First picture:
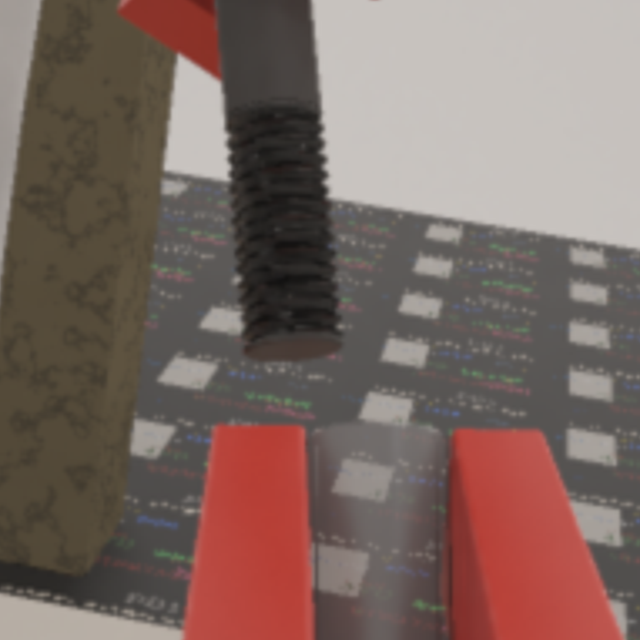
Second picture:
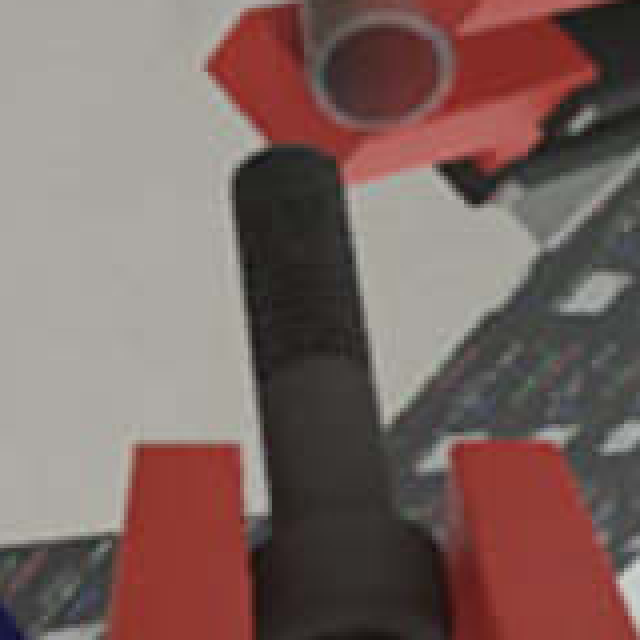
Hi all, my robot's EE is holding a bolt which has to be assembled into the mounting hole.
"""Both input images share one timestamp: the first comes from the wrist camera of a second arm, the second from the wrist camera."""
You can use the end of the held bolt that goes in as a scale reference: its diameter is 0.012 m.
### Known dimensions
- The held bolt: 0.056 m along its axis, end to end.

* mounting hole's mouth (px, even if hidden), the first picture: (376, 440)
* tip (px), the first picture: (293, 351)
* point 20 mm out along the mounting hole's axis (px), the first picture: (374, 269)
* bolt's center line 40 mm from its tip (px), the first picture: (265, 24)
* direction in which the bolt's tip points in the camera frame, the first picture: [0.08, 0.97, -0.23]
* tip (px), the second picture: (285, 178)
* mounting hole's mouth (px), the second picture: (381, 74)
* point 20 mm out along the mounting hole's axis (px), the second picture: (398, 194)
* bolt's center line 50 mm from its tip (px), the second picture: (344, 593)
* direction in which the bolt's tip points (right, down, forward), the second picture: [-0.06, -0.80, 0.60]
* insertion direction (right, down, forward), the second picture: [0.00, -0.70, 0.71]
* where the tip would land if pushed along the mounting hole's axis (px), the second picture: (278, 103)
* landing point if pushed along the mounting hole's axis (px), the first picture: (292, 458)
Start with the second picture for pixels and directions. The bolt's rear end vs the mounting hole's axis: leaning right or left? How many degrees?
right, 2°
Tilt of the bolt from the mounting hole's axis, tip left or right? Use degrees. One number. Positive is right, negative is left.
-2
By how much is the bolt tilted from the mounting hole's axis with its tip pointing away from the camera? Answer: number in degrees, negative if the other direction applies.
-9
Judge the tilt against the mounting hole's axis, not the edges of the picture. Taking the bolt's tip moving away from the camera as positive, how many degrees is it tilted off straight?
-9°
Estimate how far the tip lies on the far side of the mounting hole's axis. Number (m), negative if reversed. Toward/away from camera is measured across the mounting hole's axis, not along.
0.002
